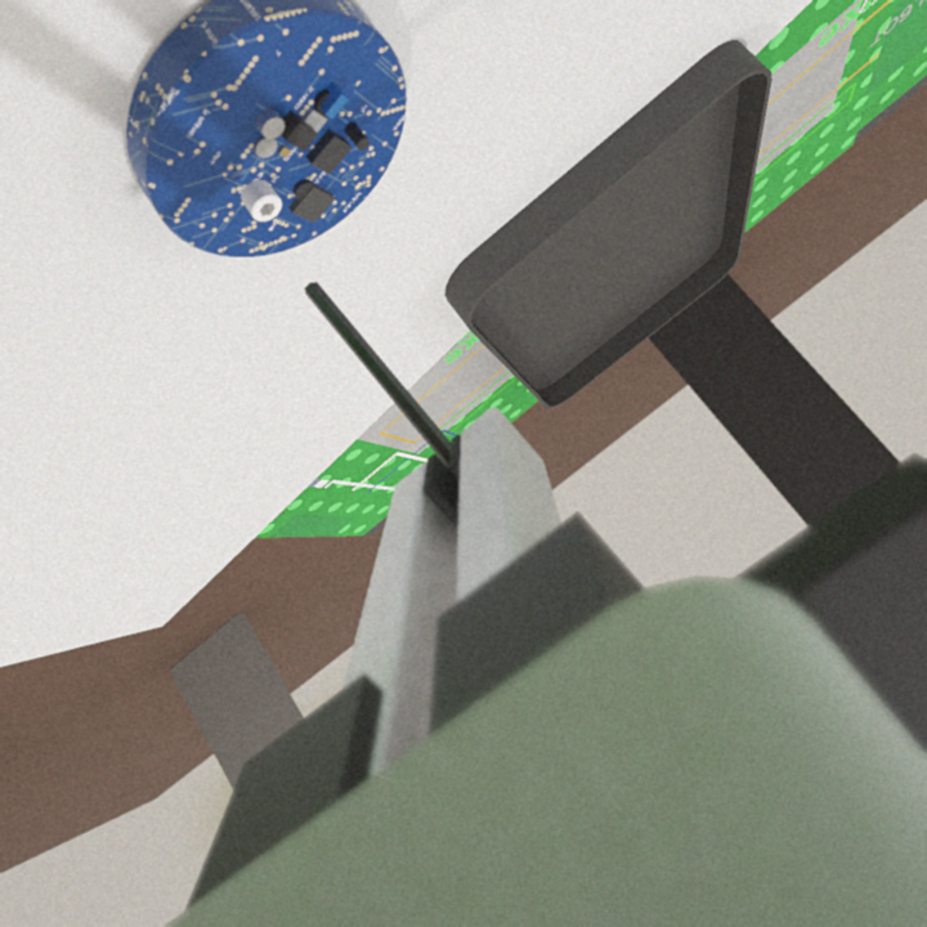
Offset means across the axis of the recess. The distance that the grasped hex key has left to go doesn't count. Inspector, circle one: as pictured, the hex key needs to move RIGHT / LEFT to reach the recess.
Right

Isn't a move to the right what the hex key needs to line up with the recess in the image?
Yes

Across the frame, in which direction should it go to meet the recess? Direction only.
right

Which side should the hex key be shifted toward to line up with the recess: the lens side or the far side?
the far side

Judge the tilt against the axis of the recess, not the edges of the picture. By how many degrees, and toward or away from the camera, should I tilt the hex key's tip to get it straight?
1.8 degrees, toward the camera.

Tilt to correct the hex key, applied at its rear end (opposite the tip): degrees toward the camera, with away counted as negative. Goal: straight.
-1.8°

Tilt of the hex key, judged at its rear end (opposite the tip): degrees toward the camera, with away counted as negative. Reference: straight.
1.8°

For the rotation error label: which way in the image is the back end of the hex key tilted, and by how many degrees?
Right, 3.8°

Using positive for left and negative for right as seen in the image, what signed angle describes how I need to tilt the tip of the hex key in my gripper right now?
-3.8°
